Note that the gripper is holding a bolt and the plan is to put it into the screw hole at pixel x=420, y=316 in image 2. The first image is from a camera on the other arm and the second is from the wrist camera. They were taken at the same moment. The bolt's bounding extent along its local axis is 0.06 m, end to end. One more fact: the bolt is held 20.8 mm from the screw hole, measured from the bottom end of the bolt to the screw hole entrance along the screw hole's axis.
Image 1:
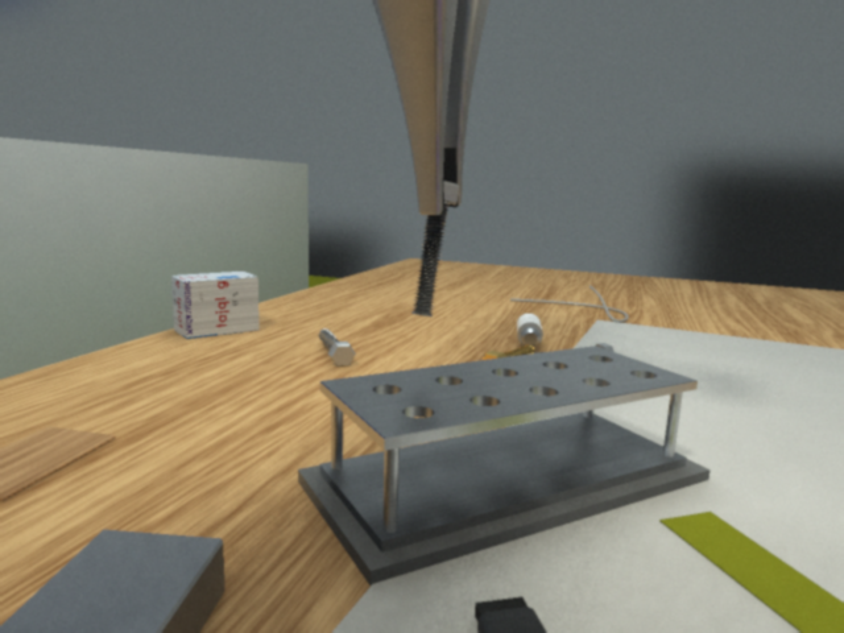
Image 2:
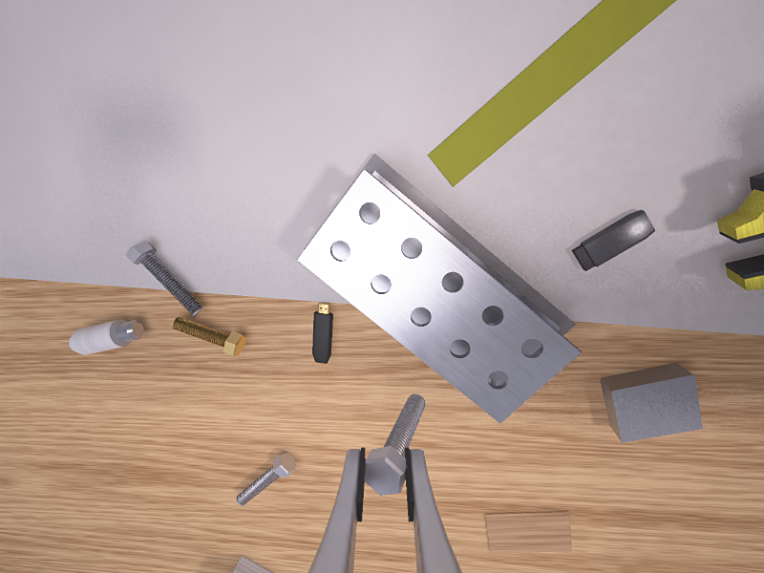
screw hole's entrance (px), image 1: (504, 372)
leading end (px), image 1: (422, 315)
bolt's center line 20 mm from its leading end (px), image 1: (428, 271)
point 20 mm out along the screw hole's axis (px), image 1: (508, 327)
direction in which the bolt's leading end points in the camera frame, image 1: [-0.15, 0.99, 0.07]
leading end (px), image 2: (416, 402)
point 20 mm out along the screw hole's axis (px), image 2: (419, 330)
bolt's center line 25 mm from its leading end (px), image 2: (404, 428)
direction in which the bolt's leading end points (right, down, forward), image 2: [0.30, -0.21, 0.93]
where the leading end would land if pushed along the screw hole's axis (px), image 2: (418, 382)
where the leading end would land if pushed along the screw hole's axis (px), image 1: (420, 359)
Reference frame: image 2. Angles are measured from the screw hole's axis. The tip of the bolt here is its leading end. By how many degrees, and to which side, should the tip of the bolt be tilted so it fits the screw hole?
10.1° to the left
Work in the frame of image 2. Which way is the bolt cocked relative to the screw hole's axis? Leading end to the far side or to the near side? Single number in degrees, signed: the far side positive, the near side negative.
2.1
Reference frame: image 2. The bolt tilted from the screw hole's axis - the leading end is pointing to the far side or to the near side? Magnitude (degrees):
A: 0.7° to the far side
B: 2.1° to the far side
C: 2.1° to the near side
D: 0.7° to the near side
B
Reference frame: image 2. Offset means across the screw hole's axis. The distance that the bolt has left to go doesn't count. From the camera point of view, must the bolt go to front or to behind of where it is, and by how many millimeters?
To front, 39.9 mm
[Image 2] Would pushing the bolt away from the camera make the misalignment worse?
Yes
